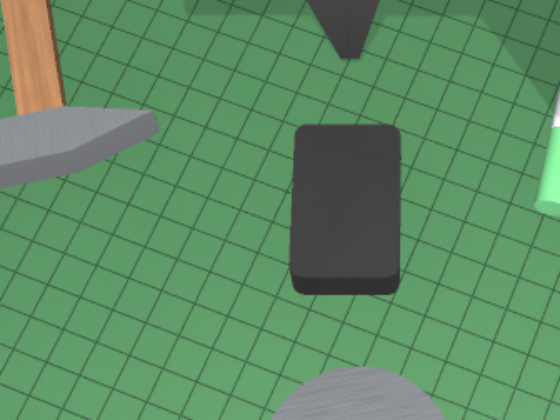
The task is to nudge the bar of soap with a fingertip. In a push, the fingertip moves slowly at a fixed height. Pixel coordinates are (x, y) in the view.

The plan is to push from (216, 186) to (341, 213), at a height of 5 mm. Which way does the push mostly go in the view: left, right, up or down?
right

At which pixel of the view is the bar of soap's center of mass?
(346, 208)

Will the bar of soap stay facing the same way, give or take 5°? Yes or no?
Yes
